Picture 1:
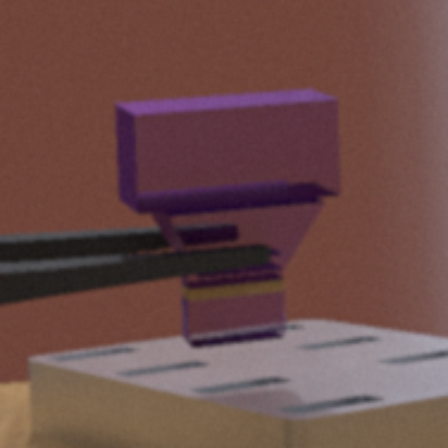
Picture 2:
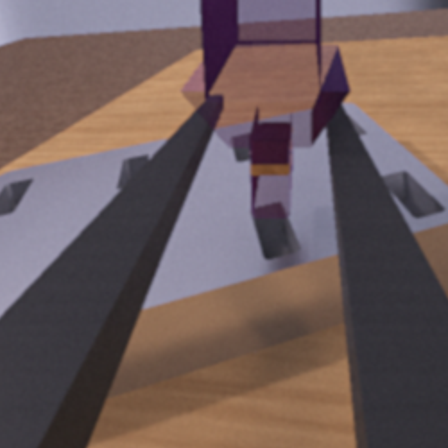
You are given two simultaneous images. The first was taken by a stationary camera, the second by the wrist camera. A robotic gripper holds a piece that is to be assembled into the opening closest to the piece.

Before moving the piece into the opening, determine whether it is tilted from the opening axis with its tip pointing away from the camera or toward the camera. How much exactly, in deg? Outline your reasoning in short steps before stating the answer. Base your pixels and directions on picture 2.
If it were straight, the piece would be seen about 60° from end-on
It's seen about 58° from end-on
Its tail end leans 60 - 58 = 2° toward the camera, so its tip points away from the camera
Answer: 2° away
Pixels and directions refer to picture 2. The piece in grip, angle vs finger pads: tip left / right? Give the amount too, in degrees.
0°
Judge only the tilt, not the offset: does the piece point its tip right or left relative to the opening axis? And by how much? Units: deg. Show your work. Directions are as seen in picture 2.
Tip at (273, 192)
50 mm back along its center line: (271, 33)
If it were straight, that would be at (252, 34)
The difference has a component of 18.7 px right
At about 3.54 px/mm, that's 18.7 / 3.54 = 5.3 mm
Its tail end leans asin(5.3 / 50) = 6° that way, so its tip points left
Answer: 6° left
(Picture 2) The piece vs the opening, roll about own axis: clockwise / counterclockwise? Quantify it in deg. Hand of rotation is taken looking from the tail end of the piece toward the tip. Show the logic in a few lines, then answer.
Across its tip, its midline runs from (256, 192) to (290, 192)
Matched to the opening, that would run from (256, 194) to (290, 189)
So it's rolled about 15° clockwise
Answer: 15° clockwise
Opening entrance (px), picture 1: (241, 385)
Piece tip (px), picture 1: (234, 339)
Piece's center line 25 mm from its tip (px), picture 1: (231, 252)
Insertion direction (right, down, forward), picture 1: [0.05, 1.00, -0.05]
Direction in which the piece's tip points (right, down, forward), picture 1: [0.03, 1.00, 0.06]
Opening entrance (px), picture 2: (273, 228)
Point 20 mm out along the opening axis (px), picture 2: (265, 170)
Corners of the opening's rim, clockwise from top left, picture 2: (249, 208), (281, 200), (302, 250), (264, 261)
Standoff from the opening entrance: 13.5 mm
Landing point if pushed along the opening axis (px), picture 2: (279, 230)
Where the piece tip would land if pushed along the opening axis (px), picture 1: (236, 386)
